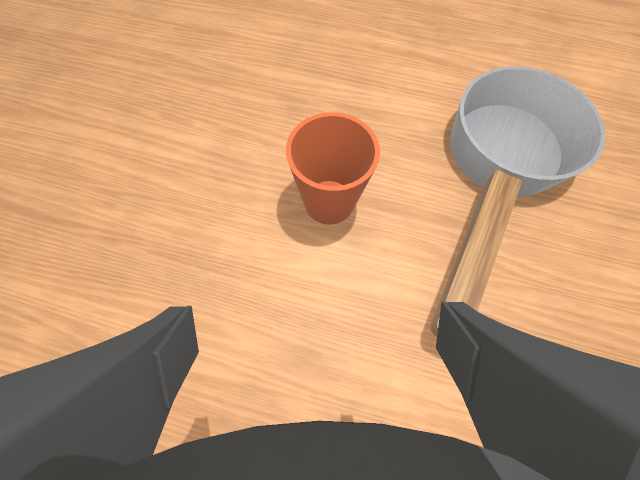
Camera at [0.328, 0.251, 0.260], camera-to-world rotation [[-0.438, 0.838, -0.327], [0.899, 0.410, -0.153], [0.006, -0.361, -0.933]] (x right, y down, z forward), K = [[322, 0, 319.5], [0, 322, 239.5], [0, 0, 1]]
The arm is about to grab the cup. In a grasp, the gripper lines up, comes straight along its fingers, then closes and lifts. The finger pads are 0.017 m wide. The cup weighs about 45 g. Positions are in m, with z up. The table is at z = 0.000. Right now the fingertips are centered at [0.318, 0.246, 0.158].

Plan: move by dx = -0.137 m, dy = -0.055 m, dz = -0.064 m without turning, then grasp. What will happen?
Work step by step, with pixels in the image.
Open fingertips: [277, 108] and [391, 107]
Their height above the table: 0.094 m
Way in: clear.
Between the pads: nothing. They close 0.016 m short of it.
Answer: The fingers miss it, and close on air.
